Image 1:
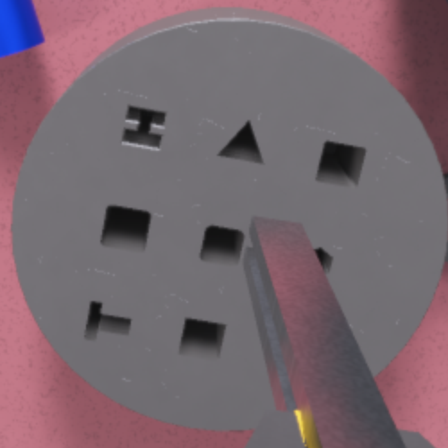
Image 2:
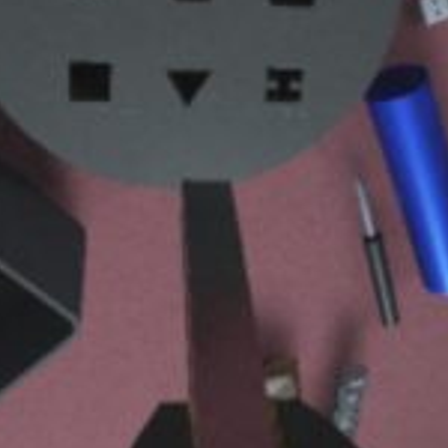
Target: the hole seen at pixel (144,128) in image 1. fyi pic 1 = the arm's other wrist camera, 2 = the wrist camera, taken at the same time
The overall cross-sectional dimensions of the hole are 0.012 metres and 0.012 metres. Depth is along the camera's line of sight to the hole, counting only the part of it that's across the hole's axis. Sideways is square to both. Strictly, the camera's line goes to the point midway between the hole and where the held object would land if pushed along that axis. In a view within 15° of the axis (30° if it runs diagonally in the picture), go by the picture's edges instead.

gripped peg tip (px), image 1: [271, 242]
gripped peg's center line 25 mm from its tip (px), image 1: [287, 289]
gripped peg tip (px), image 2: [204, 200]
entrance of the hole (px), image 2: [283, 85]
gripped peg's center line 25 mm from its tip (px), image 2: [211, 261]
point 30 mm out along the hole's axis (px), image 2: [302, 122]
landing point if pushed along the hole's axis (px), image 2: [181, 78]
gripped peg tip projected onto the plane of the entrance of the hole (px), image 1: [249, 152]

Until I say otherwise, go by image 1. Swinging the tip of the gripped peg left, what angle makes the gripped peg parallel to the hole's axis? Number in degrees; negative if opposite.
-2

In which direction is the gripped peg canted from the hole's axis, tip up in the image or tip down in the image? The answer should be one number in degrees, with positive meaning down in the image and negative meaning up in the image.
0

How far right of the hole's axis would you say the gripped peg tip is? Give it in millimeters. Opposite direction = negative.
34.1

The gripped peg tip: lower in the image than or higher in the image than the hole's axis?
lower

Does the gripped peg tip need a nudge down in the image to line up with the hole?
no

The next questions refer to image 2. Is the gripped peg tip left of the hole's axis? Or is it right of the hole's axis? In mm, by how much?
left, 31.7 mm

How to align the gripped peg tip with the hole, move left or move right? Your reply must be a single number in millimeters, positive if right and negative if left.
31.7

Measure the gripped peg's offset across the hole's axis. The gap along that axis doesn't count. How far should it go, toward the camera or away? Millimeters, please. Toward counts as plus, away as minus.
-15.1 mm
